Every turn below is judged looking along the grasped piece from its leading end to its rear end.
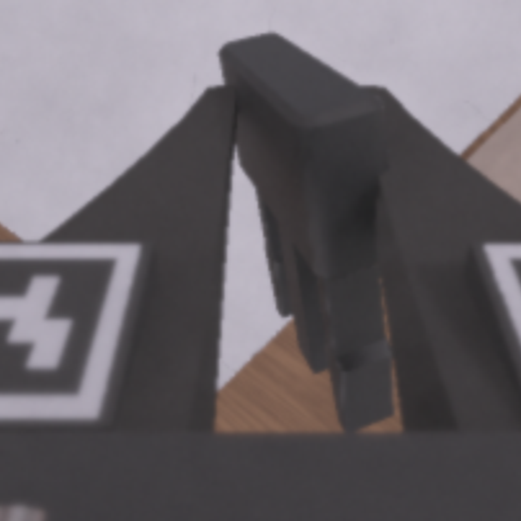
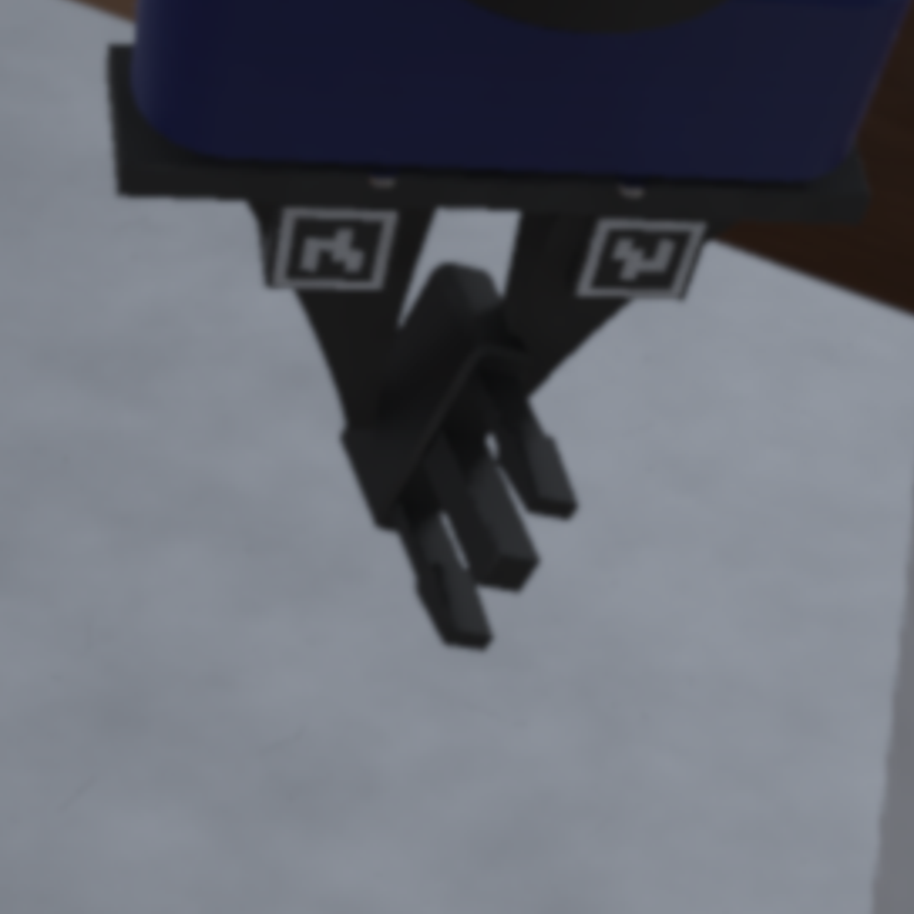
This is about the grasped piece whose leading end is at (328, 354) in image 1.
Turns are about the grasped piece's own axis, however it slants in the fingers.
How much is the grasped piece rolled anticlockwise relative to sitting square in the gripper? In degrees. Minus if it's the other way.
-19
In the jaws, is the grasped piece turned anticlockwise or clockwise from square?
Clockwise
